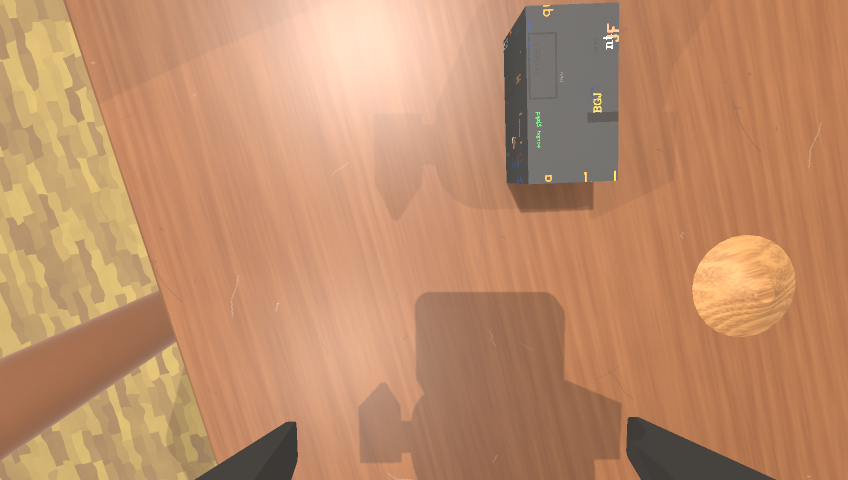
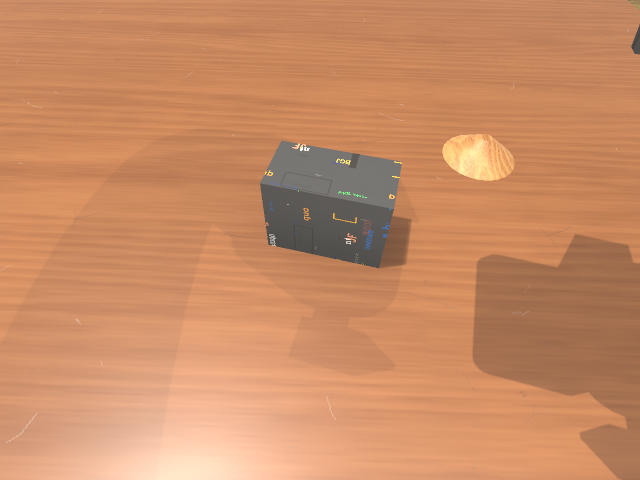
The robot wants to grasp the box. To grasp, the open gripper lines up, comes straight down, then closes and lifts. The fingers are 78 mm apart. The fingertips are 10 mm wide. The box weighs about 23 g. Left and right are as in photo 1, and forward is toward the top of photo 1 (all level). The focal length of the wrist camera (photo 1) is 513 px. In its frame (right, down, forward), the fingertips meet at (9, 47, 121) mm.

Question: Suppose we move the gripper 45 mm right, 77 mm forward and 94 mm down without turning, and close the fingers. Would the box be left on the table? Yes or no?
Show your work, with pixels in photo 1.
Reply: Open fingertips: (458, 138) and (652, 136)
Their height above the table: 24 mm
Way in: clear.
The fingers overlap it by 22 mm from their tips.
Width at the pads: 32 mm
Once gripped, the pads press on it head-on.
Weight: about 23 g
Center of mass: (555, 104), 13 mm horizontally from the middle of where it's gripped
The pads can hold that.
Answer: No
